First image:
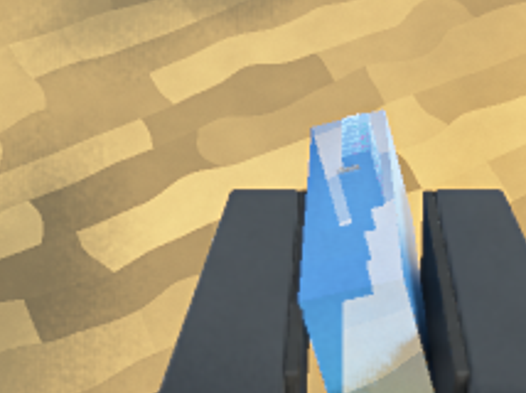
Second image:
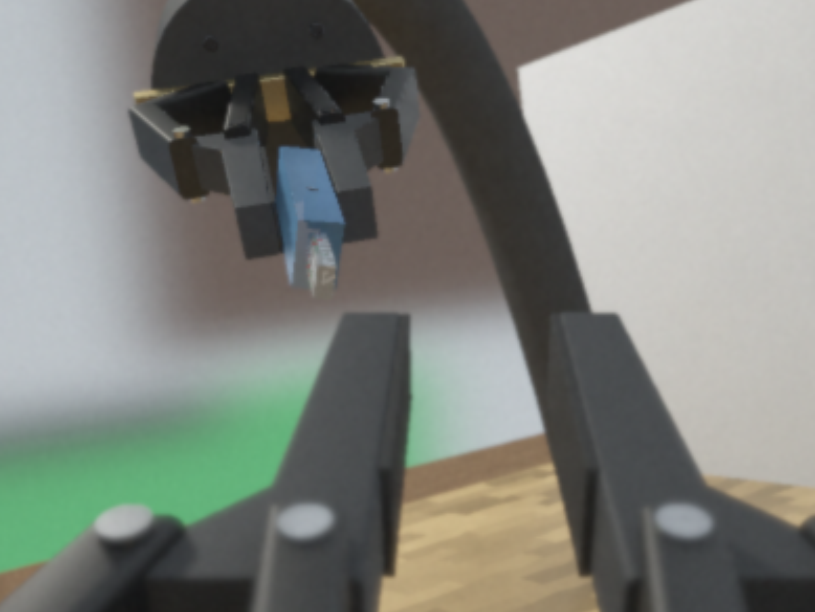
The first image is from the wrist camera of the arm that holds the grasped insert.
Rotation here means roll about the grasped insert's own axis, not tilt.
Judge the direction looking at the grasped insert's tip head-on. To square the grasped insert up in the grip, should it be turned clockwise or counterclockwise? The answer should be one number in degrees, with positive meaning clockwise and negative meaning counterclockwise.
-15
